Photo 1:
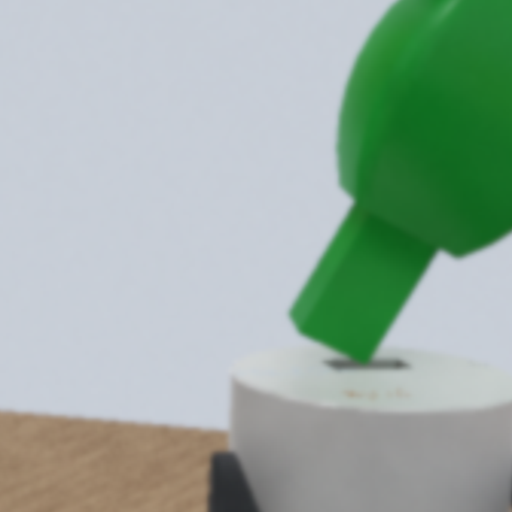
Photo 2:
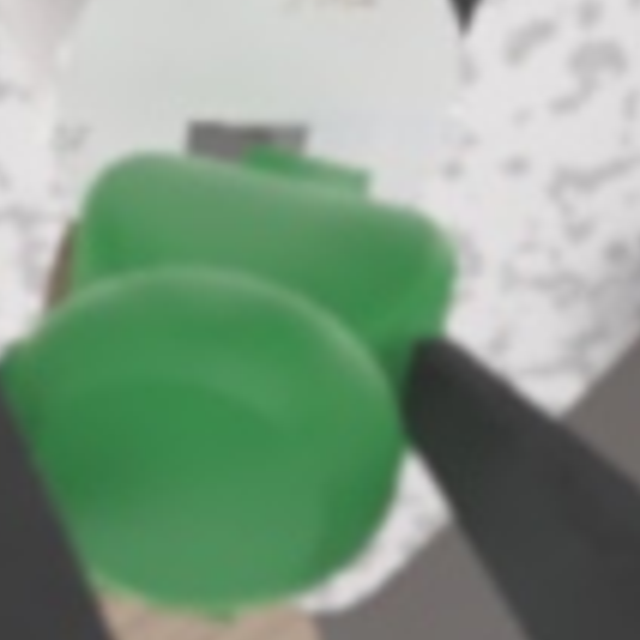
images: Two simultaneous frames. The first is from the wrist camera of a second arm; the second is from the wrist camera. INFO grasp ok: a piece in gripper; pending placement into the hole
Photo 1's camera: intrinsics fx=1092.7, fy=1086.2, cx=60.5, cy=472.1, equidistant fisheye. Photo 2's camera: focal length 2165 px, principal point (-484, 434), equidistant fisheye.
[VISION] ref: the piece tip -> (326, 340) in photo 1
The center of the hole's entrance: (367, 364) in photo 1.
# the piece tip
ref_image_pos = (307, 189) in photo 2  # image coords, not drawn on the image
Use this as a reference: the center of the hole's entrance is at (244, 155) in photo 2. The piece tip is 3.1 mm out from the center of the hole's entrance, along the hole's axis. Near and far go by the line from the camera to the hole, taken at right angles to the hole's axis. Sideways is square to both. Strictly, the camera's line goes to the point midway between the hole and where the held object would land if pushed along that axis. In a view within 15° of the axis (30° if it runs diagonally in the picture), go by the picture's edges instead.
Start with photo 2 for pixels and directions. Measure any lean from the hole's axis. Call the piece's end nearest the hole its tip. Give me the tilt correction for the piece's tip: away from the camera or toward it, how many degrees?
Toward the camera, 27°
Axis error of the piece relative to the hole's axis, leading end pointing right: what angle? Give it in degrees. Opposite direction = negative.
+12
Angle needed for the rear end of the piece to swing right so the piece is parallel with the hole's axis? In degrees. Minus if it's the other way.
+12
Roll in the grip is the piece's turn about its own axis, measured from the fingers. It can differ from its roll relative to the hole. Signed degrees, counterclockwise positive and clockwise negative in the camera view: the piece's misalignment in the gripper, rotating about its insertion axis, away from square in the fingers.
-4°
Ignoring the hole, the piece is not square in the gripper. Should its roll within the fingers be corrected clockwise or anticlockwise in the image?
Anticlockwise
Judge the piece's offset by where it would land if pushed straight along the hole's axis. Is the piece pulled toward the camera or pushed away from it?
pushed
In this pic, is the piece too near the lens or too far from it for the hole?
Too far
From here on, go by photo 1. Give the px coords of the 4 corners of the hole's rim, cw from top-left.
(319, 360), (396, 358), (415, 368), (336, 370)
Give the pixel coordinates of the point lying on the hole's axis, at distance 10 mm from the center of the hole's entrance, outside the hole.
(370, 290)
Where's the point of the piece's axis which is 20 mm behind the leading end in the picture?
(403, 213)
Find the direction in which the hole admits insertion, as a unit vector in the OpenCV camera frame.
[0.02, 0.95, 0.31]
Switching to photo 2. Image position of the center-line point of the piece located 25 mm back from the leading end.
(274, 266)
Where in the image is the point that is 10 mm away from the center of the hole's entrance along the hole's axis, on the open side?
(273, 216)
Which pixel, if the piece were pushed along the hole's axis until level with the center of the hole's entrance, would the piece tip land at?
(298, 171)
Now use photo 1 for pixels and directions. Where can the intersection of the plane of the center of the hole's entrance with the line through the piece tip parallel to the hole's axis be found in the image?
(325, 362)
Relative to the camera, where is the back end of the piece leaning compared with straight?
Toward the camera
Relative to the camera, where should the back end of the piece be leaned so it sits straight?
Away from the camera
